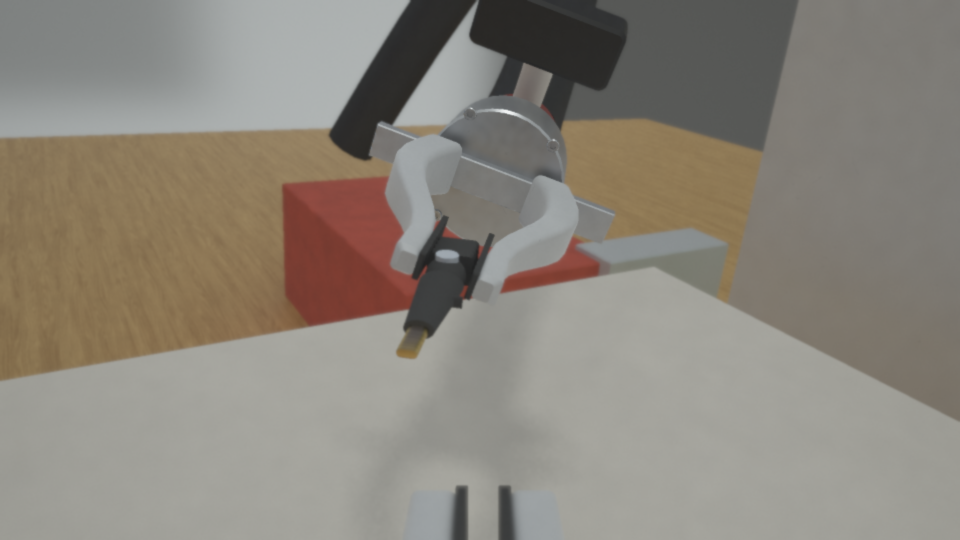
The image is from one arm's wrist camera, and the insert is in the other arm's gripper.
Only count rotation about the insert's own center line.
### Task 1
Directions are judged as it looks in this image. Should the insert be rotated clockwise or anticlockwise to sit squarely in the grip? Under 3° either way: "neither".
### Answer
Clockwise

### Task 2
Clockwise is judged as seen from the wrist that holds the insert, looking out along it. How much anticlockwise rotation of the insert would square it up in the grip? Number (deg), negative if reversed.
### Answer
+15

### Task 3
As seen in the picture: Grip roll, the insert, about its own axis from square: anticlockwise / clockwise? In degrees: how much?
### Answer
Anticlockwise, 15°

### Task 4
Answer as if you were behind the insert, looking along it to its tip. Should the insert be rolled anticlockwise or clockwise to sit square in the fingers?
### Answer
Anticlockwise
